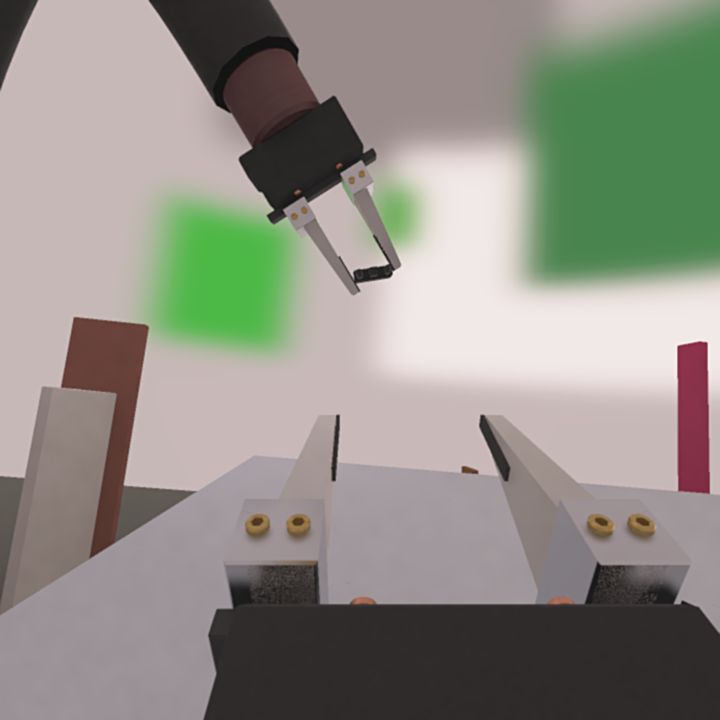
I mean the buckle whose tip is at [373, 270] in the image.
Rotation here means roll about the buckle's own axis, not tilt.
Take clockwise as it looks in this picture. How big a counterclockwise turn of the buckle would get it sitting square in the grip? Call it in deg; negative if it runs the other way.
22.3
